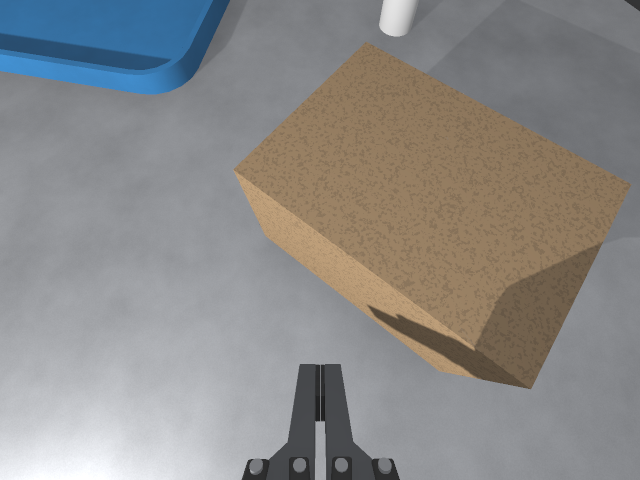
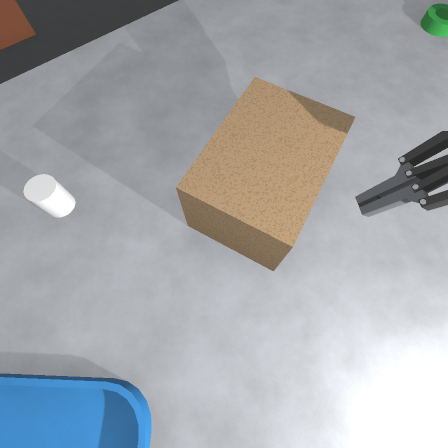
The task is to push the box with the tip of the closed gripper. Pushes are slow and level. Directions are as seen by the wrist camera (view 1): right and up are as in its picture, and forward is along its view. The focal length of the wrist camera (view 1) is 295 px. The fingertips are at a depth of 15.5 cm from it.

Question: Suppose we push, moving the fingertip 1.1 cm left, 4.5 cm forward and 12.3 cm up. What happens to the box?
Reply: It slides, and turns clockwise by about 30° (seen from above).

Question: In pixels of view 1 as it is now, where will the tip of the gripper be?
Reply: [303, 164]

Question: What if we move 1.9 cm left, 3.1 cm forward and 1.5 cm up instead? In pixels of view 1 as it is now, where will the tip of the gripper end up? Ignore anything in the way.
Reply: [289, 330]

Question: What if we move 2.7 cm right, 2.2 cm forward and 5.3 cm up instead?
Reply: [366, 270]

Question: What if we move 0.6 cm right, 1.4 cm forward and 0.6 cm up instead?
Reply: [330, 353]

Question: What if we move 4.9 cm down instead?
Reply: [320, 470]
